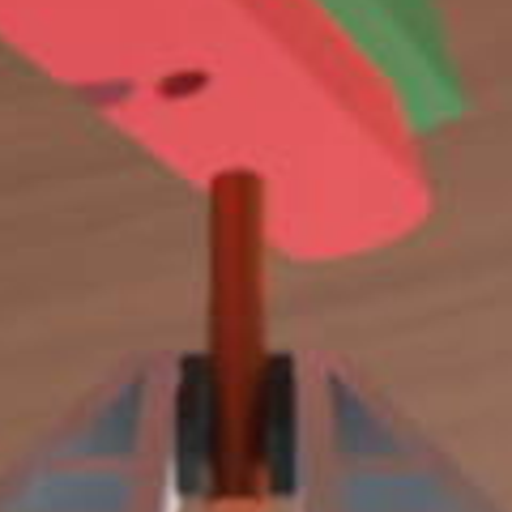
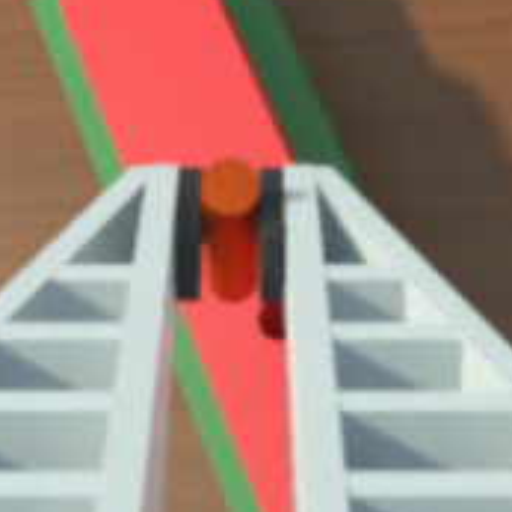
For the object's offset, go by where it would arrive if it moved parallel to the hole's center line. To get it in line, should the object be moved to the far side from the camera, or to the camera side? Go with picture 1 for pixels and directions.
To the camera side, 0.8 mm.
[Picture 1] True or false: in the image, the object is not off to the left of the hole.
True
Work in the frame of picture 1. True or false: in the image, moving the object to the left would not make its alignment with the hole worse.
True
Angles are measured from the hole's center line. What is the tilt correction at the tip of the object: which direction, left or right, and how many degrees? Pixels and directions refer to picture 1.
Left, 14°
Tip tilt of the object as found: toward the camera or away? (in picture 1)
As found, the tip is tilted 9° away from the camera.
